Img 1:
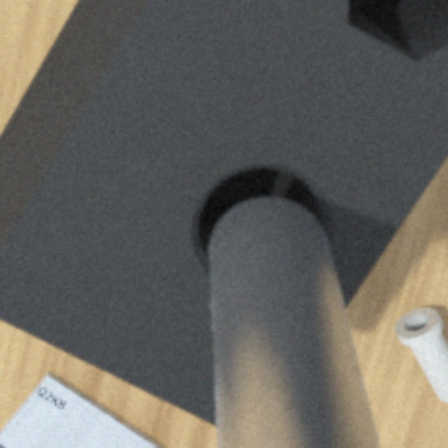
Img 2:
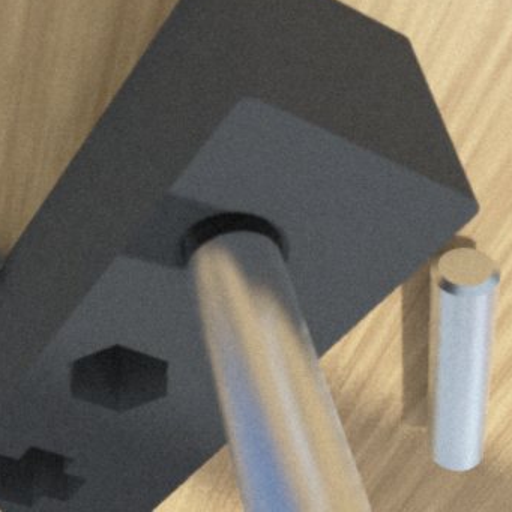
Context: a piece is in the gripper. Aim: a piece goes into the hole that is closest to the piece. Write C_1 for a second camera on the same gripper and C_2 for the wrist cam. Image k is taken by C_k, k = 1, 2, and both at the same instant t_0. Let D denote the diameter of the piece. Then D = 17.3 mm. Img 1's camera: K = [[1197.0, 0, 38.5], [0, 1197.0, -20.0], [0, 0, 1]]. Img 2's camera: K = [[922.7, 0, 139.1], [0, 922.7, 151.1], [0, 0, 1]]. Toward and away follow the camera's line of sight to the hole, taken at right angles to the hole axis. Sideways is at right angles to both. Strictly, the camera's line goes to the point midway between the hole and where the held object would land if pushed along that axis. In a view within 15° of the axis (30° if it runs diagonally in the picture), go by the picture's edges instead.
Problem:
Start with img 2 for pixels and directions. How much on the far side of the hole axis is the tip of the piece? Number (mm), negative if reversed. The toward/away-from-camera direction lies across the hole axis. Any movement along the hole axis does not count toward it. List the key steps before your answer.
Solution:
Img 2: tip at [231, 258], hole at [231, 253]
Img 1: tip at [267, 246], hole at [262, 230]
Let g be the gap along the axis, d the offset away from img 2's camera, and s the offset to the right in img 2
s ≈ -0.1 mm
In img 2 it looks 0.9 mm out along the axis: 0.72 g + 0.69 d = 0.9
In img 1 it looks 2.4 mm out along the axis: 0.46 g - 0.85 d - 0.25 s = 2.4
Solving: g = 2.6 mm, d = -1.4 mm
=> -1.4
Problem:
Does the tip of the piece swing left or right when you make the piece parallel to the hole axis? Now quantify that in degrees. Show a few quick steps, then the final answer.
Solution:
Tip at [231, 258]
30 mm back along its center line: [272, 396]
If it were straight, that would be at [246, 398]
The difference has a component of 25.7 px right
At about 6.42 px/mm, that's 25.7 / 6.42 = 4.0 mm
Its tail end leans asin(4.0 / 30) = 8° that way, so its tip points left
=> 8° right
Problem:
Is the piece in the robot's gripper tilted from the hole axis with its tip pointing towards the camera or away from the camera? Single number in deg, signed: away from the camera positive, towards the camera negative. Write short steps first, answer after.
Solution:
Tip at [231, 258]
30 mm back along its center line: [272, 396]
If it were straight, that would be at [246, 398]
The difference has a component of 2.3 px away from the camera
At about 3.79 px/mm, that's 2.3 / 3.79 = 0.6 mm
Its tail end leans asin(0.6 / 30) = 1° that way, so its tip points towards the camera
=> -1
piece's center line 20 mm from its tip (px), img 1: [277, 312]
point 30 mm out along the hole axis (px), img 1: [309, 332]
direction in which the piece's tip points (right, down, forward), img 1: [0.12, -0.23, 0.97]
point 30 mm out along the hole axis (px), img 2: [246, 389]
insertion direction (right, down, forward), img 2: [-0.01, -0.64, 0.77]
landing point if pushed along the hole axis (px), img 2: [230, 248]
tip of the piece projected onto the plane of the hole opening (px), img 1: [264, 238]
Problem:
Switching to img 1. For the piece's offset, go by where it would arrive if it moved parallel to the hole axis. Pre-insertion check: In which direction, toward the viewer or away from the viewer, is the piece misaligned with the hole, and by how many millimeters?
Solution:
Away from the viewer, 1.4 mm
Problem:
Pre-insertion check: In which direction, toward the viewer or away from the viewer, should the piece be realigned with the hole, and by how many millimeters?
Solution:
Toward the viewer, 1.4 mm
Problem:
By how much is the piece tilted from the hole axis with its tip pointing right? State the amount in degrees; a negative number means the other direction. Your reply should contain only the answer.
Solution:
7
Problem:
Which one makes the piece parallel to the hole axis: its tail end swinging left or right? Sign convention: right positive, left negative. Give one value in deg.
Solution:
7
